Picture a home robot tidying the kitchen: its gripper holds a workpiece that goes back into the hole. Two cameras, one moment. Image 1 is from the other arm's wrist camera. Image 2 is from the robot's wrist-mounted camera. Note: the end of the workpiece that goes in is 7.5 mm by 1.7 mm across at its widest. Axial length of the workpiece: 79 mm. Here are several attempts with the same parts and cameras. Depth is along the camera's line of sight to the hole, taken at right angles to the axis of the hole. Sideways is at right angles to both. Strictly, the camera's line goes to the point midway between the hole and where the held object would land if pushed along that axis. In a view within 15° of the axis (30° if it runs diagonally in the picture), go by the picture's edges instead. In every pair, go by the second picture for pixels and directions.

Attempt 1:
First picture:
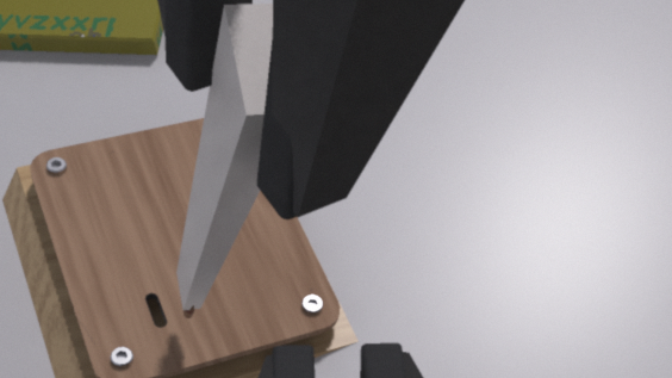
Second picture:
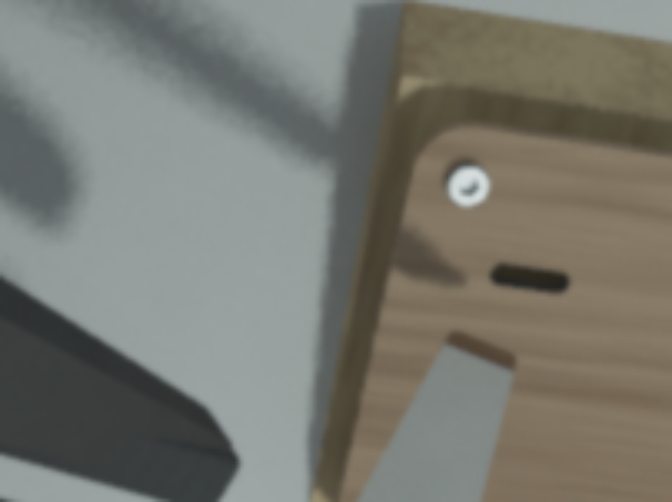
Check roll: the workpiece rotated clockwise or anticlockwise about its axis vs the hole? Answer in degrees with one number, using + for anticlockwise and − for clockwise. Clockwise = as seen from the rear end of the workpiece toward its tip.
-7.8

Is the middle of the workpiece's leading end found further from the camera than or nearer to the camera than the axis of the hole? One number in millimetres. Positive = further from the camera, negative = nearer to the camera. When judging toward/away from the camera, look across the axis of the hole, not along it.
2

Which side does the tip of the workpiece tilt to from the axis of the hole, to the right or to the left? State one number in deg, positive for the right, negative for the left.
15.6

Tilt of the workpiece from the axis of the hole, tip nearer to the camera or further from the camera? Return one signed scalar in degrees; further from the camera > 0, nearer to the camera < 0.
6.7

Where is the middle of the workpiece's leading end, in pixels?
[482, 348]

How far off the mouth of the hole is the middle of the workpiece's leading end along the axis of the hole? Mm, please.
8 mm

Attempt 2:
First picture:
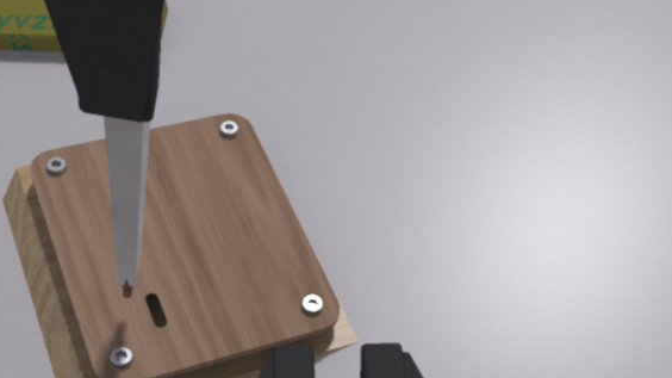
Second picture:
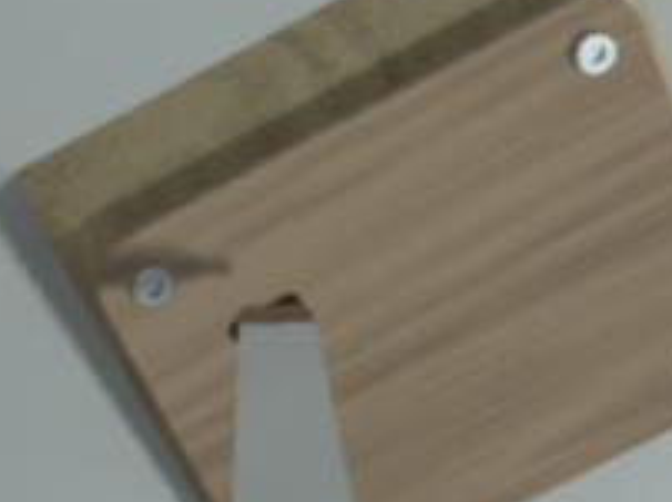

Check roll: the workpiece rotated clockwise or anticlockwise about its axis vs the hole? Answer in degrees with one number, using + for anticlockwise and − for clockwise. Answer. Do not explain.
-24.7

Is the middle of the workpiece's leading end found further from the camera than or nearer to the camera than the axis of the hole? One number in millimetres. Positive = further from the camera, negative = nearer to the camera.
-4

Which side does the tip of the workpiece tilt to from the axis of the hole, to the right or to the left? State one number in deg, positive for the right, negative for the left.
9.4

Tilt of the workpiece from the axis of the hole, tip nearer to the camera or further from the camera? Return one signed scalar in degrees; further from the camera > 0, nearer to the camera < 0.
-1.7

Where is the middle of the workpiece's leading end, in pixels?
[275, 312]

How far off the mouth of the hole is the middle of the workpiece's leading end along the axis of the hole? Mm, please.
9 mm

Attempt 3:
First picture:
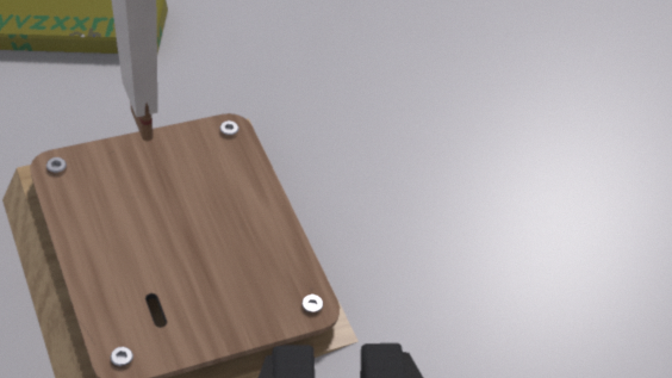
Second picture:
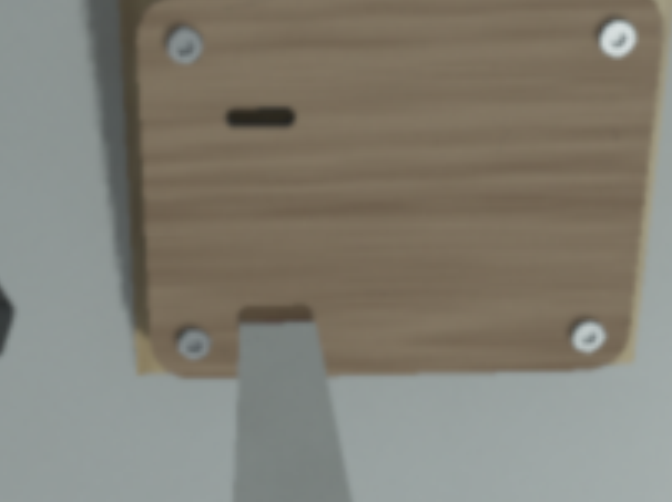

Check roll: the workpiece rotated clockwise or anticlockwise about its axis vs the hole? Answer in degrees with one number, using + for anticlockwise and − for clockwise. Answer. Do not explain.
0.0

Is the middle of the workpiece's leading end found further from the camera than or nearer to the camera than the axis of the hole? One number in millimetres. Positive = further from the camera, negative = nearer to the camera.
0

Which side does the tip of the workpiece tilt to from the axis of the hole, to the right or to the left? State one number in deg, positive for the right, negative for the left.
0.0

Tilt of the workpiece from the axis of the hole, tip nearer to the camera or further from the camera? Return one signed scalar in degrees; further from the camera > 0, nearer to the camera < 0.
0.0

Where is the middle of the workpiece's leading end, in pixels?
[275, 312]

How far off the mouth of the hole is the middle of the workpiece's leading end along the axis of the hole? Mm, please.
49 mm

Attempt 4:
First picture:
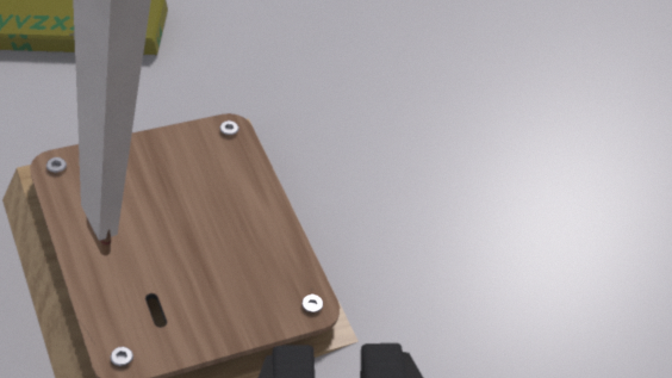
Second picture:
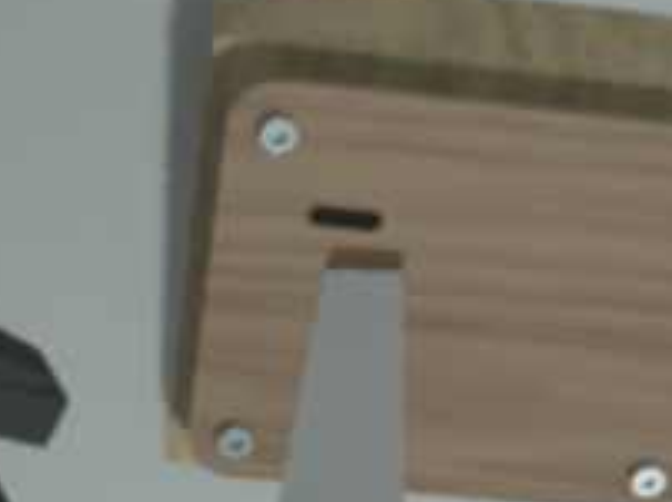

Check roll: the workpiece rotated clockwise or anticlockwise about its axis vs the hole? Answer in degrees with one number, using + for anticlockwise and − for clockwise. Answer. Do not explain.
7.7

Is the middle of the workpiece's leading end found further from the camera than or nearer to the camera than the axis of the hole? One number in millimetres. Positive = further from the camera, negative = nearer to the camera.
-9

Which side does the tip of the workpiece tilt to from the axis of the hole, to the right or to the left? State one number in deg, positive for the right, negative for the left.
7.2

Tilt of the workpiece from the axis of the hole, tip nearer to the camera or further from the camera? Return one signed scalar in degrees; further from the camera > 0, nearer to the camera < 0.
-3.5

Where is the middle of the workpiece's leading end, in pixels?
[366, 255]

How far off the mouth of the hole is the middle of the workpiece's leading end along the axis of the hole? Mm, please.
26 mm
